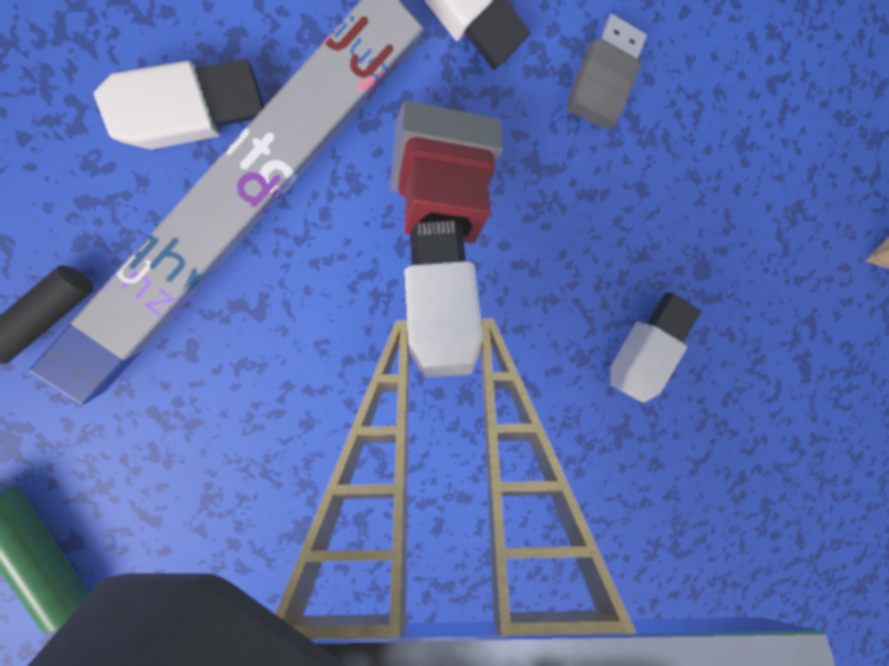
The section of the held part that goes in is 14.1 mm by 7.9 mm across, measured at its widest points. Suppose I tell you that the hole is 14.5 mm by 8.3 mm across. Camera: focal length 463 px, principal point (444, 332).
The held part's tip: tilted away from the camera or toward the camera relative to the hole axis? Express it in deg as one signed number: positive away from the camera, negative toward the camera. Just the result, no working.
-1
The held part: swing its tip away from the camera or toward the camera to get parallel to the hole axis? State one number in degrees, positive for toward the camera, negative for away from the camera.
-1
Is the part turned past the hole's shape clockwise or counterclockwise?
counterclockwise
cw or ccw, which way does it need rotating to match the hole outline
cw
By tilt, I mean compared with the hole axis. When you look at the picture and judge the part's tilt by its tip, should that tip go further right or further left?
The tip should go further right.
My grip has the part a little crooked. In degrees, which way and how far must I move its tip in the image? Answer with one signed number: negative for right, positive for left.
-4°
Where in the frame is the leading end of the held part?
(435, 230)
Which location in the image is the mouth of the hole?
(446, 224)
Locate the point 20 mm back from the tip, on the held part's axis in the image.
(441, 296)
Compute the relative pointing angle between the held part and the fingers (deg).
4°
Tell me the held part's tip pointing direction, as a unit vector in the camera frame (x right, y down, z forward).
[-0.08, -0.91, 0.40]
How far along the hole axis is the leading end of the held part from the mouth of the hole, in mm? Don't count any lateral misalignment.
1.6 mm
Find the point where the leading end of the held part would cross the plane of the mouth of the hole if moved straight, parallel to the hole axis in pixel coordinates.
(435, 225)
